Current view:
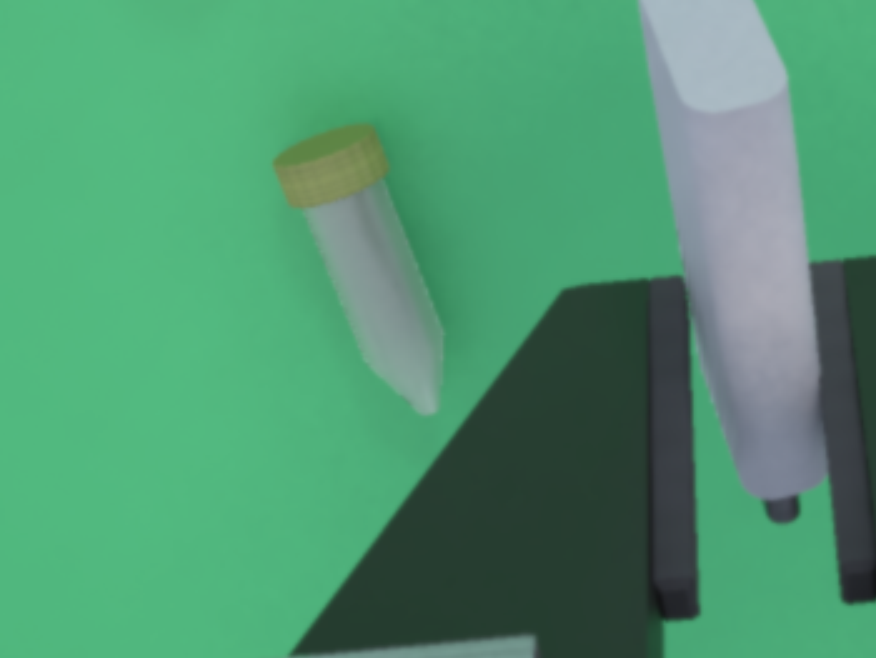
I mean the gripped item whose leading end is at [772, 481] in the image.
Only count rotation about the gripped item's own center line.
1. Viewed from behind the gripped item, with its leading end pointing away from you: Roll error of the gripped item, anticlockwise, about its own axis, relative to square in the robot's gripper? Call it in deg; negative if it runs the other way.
12
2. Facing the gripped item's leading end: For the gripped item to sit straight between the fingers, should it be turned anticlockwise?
Yes
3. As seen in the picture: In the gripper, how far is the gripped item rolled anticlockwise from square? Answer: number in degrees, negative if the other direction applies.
12
